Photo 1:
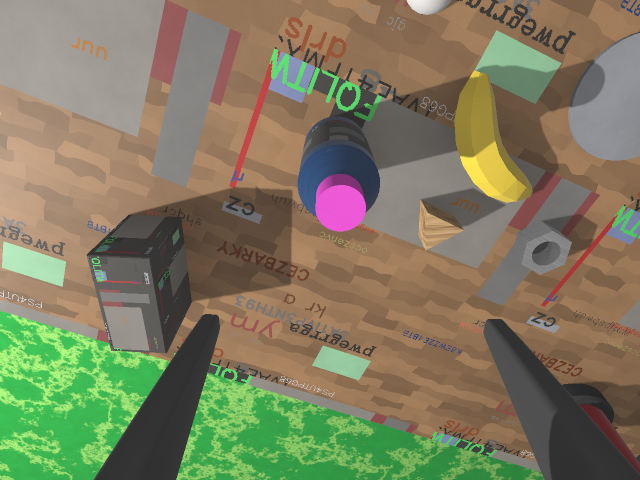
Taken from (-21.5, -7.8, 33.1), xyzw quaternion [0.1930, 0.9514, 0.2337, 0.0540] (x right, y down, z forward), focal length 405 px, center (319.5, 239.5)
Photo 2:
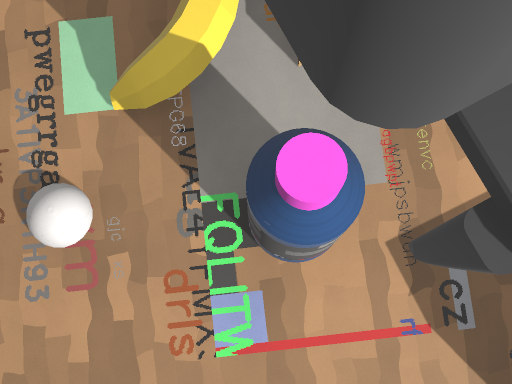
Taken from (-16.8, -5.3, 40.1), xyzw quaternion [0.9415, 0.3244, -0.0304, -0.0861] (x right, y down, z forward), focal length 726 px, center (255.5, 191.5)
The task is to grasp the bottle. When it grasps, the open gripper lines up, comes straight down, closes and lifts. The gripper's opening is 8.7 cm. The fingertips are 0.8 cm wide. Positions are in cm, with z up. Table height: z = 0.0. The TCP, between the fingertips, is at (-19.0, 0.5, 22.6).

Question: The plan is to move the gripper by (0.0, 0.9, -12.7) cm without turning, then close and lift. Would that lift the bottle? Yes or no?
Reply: Yes

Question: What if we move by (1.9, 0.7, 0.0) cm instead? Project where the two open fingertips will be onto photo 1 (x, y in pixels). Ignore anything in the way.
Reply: (180, 353) and (433, 357)

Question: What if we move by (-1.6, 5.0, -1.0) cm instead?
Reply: (322, 385) and (543, 389)

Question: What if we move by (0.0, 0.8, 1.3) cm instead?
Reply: (222, 369) and (505, 373)

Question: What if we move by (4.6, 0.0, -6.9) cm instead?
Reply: (171, 261) and (345, 263)

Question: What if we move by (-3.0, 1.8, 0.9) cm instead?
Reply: (323, 354) and (601, 359)

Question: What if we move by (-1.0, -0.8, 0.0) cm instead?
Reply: (232, 293) and (508, 298)

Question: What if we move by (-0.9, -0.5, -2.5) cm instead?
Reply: (249, 262) and (481, 266)

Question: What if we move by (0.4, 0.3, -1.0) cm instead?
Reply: (220, 313) and (464, 317)
